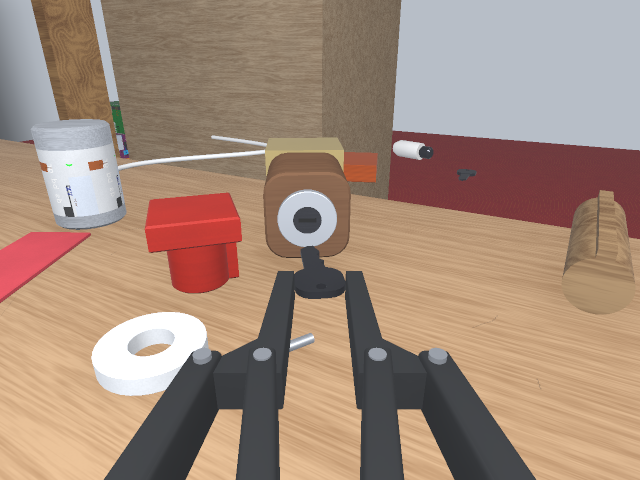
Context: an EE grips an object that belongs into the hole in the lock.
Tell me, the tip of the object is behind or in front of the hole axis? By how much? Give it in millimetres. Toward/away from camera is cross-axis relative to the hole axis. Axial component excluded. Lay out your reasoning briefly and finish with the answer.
Tip at (309, 247), hole at (307, 220)
Gap along the axis ≈ 35.6 mm
Pushed straight in, it lands at (307, 219)
Its miss has a component of 1.1 px toward the viewer
Scale that way ≈ 1.79 px/mm
Offset = 1.1 / 1.79 = 0.6 mm
Final answer: 0.6 mm in front

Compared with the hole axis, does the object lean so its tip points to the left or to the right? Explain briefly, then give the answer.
Tip at (309, 247)
30 mm back along its center line: (318, 280)
If it were straight, that would be at (312, 280)
The difference has a component of 6.1 px to the right
At about 2.64 px/mm, that's 6.1 / 2.64 = 2.3 mm
Its back end leans asin(2.3 / 30) = 4° that way, so its tip points to the left
Final answer: left

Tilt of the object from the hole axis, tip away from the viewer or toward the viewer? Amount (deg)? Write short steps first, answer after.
If it were straight, the object would be seen about 25° from end-on
It's seen about 25° from end-on
Its back end leans 25 - 25 = 0°
Final answer: 0°

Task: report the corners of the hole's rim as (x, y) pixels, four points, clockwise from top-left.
(298, 218), (316, 218), (316, 222), (298, 222)

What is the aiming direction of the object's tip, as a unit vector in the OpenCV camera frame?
[-0.13, -0.39, 0.91]

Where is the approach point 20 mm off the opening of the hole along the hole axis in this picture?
(308, 235)

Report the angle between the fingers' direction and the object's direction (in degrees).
8

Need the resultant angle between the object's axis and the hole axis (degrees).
4
